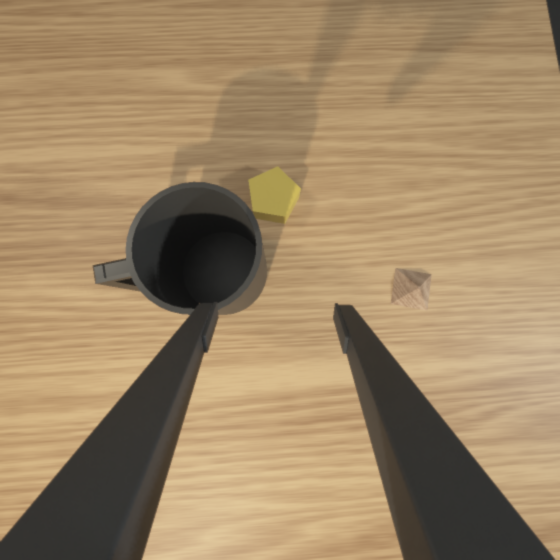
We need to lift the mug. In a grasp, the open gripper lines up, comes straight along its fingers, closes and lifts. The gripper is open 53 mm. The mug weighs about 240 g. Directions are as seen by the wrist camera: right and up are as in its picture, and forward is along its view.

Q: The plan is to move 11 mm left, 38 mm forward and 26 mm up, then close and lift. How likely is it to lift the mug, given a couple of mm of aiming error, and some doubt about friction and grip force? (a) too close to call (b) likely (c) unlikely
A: a

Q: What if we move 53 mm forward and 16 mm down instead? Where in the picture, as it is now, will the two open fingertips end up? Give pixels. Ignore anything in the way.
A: [235, 326] and [318, 326]

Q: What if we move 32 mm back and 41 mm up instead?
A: [198, 199] and [350, 201]
